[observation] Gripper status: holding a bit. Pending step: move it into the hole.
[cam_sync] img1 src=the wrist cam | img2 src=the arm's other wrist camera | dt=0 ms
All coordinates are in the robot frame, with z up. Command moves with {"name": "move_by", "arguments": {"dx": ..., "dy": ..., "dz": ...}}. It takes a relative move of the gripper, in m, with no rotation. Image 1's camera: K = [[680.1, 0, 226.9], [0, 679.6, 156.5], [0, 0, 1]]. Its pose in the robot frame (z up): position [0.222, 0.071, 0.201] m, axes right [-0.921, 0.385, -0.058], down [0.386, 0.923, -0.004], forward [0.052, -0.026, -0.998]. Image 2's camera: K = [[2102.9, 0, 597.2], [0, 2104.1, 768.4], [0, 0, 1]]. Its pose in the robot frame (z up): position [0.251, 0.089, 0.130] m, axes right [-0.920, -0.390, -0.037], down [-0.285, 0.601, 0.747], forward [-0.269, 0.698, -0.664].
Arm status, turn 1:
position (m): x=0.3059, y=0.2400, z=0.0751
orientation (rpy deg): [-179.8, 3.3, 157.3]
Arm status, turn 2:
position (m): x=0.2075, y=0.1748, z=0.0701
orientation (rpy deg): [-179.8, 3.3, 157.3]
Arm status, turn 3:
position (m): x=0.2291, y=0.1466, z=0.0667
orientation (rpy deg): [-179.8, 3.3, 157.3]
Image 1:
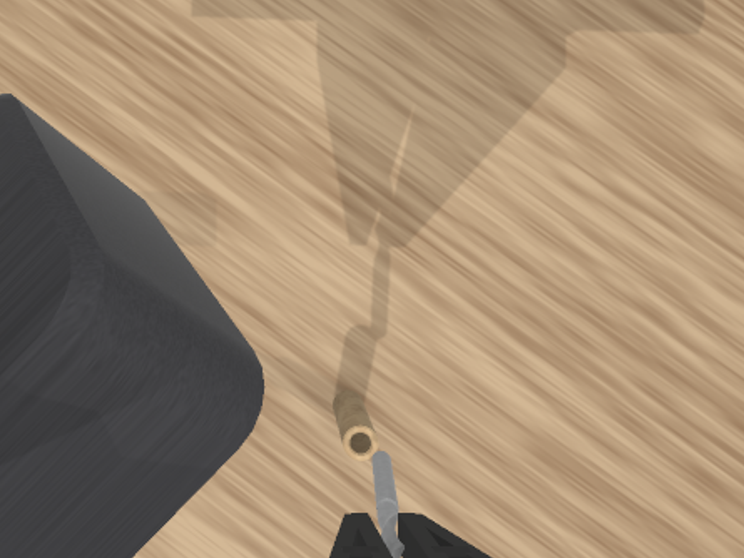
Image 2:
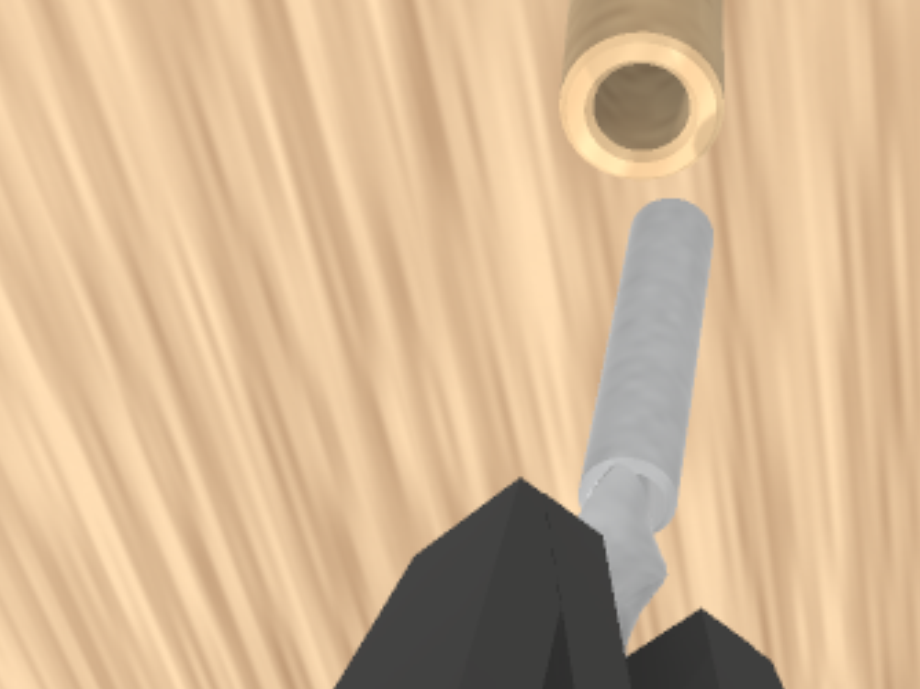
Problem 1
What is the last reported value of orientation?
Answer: [-179.8, 3.3, 157.3]
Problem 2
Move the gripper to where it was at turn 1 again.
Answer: {"name": "move_by", "arguments": {"dx": 0.0768, "dy": 0.0934, "dz": 0.0084}}
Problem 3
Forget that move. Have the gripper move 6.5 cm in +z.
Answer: {"name": "move_by", "arguments": {"dx": 0.0000, "dy": 0.0000, "dz": 0.0650}}
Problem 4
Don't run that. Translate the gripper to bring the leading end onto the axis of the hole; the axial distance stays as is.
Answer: {"name": "move_by", "arguments": {"dx": 0.0033, "dy": -0.0031, "dz": 0.0000}}
